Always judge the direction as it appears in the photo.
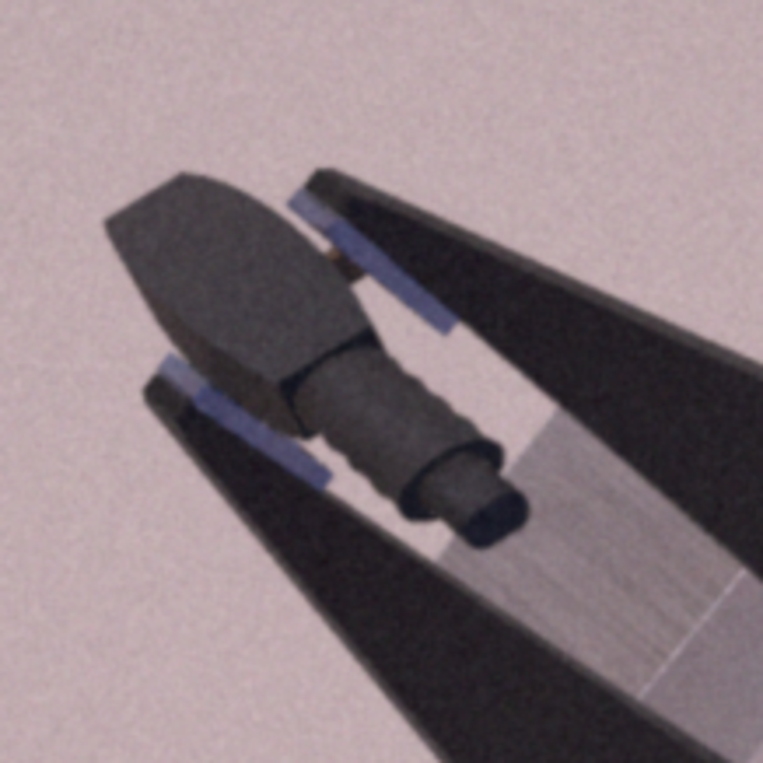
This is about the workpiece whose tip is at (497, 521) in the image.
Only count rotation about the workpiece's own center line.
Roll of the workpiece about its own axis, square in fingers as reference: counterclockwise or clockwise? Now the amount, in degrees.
clockwise, 21.4°
